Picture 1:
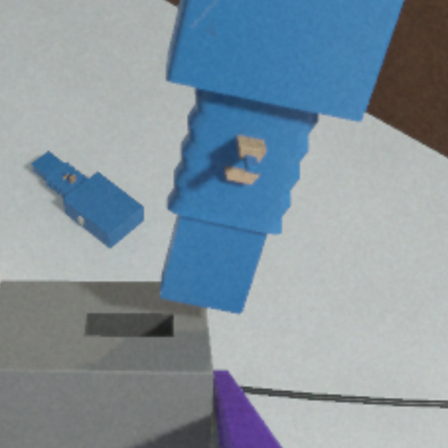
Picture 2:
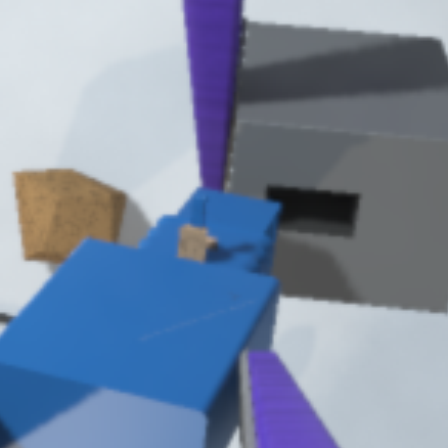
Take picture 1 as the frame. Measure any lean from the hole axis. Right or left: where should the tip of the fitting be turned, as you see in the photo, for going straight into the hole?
right
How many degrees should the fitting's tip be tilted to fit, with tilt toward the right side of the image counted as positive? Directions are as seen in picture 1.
12°
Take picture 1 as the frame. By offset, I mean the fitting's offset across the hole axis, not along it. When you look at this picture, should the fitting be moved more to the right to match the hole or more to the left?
left
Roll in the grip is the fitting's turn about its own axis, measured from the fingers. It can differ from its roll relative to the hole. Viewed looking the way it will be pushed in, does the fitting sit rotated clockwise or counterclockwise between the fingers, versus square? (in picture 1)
clockwise
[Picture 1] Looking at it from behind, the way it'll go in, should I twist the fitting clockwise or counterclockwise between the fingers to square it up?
counterclockwise
